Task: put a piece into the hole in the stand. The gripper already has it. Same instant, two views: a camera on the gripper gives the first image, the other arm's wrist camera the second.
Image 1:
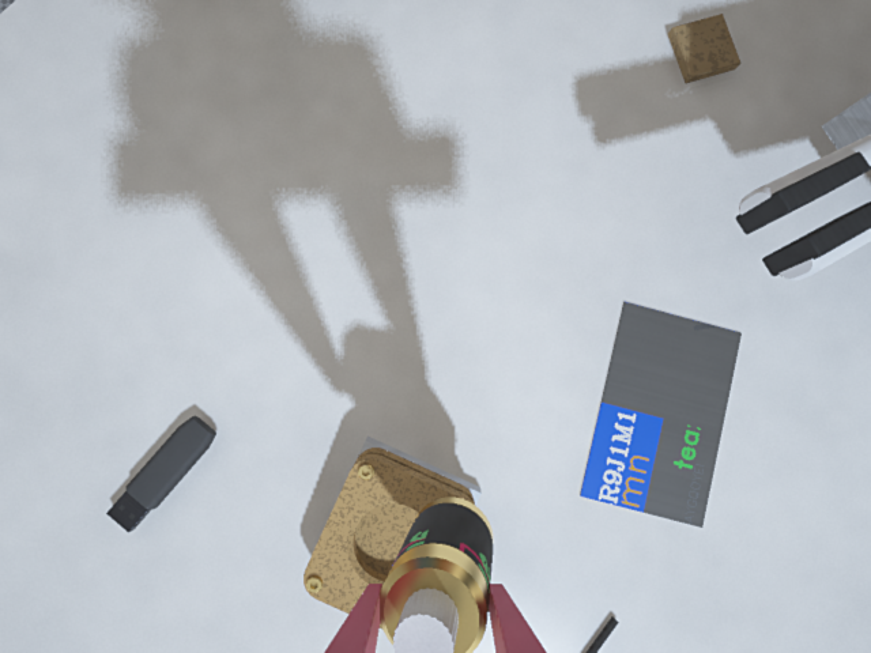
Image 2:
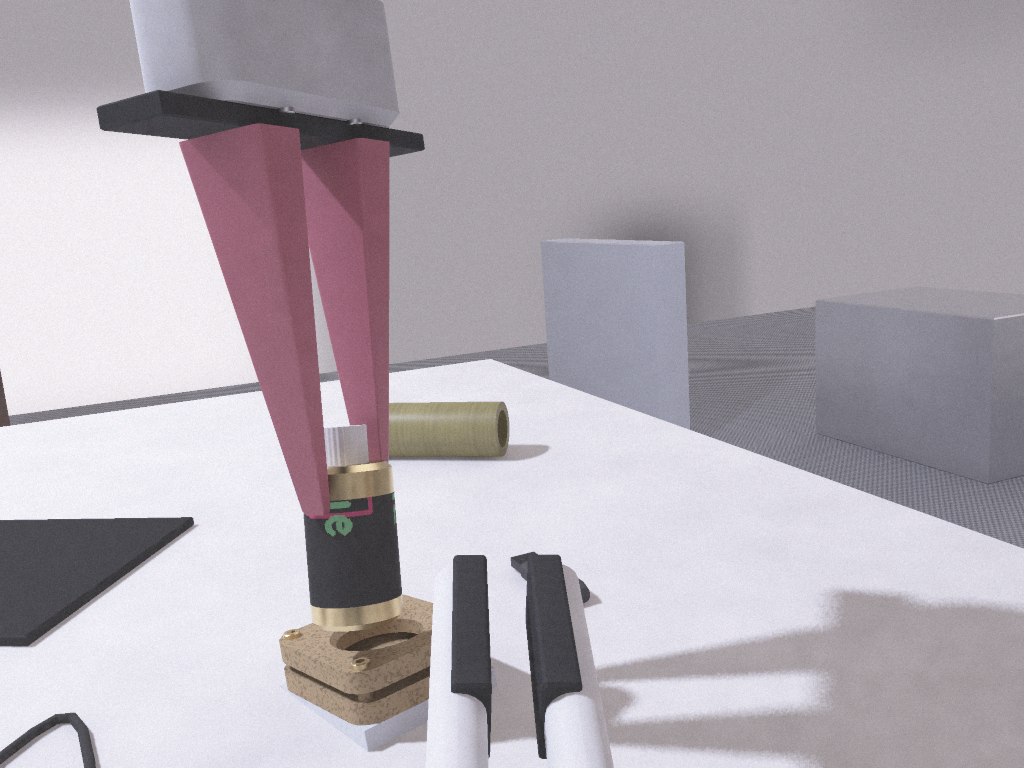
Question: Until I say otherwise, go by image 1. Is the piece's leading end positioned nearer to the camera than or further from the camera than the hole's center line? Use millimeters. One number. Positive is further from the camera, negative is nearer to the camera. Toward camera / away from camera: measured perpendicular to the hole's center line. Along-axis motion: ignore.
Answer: -10.1
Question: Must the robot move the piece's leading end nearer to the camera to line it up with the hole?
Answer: No
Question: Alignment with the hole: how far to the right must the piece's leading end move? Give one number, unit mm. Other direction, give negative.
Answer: -21.5
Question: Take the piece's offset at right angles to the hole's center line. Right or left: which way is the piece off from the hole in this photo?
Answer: It's off to the right.
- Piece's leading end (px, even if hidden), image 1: (452, 536)
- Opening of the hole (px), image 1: (392, 545)
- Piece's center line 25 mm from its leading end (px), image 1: (443, 569)
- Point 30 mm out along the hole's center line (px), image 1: (384, 586)
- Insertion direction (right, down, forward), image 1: [0.00, -0.02, 1.00]
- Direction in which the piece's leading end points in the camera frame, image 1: [0.14, -0.01, 0.99]
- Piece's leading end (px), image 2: (358, 621)
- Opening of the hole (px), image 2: (379, 630)
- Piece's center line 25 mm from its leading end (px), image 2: (352, 542)
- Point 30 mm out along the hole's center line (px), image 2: (365, 546)
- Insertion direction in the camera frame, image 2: [0.14, 0.98, 0.11]
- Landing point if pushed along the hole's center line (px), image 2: (364, 658)
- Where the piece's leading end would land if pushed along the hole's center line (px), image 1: (451, 522)
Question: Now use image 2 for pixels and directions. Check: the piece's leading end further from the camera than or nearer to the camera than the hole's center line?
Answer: Nearer
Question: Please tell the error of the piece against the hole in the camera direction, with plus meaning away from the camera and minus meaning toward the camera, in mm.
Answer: -23.0 mm
